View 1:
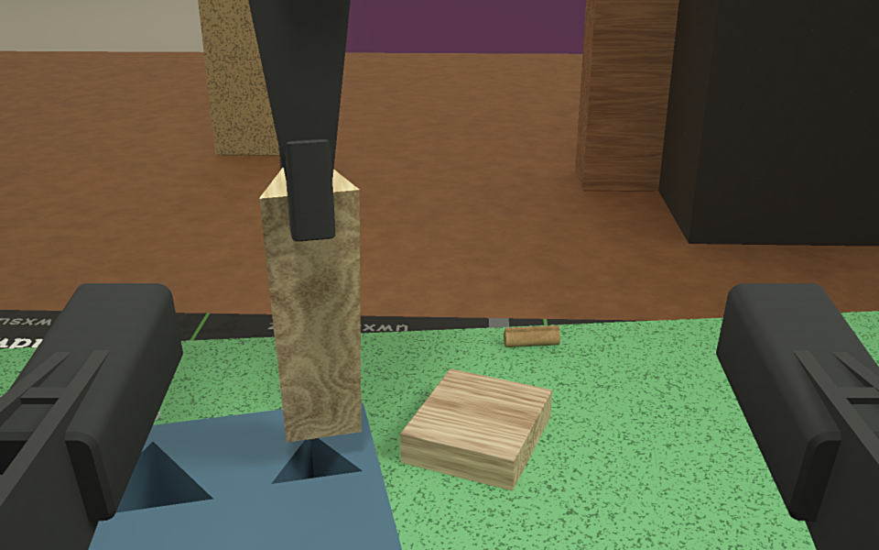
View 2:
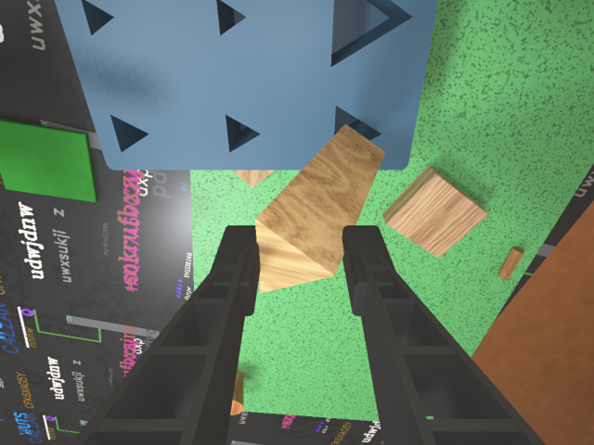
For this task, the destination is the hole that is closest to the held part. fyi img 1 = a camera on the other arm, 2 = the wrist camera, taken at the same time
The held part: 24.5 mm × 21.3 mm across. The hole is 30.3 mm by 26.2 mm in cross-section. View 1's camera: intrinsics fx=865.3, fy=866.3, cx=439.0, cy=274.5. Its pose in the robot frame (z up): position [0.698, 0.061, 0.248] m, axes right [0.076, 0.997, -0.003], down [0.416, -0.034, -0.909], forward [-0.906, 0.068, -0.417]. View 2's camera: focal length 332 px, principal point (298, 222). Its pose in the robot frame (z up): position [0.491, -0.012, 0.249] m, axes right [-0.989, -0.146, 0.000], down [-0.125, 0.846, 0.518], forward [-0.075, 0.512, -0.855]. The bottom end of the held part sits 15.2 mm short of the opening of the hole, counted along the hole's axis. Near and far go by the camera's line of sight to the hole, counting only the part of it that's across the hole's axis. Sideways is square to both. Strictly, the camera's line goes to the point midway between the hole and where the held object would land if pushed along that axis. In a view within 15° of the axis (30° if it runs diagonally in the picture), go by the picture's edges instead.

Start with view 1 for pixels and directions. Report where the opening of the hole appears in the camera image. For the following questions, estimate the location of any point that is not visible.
(315, 461)

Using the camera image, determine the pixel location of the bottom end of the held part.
(321, 419)

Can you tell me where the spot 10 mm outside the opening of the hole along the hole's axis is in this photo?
(313, 437)

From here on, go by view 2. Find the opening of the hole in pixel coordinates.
(350, 134)

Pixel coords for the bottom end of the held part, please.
(357, 149)

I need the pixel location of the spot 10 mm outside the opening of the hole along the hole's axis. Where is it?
(352, 139)

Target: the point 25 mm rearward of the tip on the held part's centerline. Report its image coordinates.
(346, 165)

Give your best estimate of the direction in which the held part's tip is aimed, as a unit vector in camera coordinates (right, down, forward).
[0.34, -0.48, 0.81]

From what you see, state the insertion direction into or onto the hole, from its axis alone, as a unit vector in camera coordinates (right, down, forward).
[0.00, -0.52, 0.86]

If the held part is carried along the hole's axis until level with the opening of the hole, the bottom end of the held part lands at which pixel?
(353, 140)

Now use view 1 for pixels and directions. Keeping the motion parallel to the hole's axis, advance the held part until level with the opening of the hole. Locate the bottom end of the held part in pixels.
(324, 457)

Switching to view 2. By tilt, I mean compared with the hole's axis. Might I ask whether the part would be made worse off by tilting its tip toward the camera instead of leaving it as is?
No

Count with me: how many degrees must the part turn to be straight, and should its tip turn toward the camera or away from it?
10 degrees, toward the camera.

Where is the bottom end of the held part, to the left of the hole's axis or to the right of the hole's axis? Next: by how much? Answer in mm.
0 mm

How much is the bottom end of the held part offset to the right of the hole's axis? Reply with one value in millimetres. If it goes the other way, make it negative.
0

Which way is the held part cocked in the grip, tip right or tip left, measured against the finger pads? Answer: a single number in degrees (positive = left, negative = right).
-20

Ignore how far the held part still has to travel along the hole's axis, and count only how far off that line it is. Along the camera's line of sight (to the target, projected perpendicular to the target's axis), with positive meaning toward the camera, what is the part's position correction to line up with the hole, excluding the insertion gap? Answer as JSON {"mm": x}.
{"mm": 4}

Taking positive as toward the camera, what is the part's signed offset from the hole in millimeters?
-4 mm

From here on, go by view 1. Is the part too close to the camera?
No.

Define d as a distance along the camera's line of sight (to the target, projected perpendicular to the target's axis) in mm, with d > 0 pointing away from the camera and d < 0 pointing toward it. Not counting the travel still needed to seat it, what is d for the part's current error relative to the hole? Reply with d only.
2
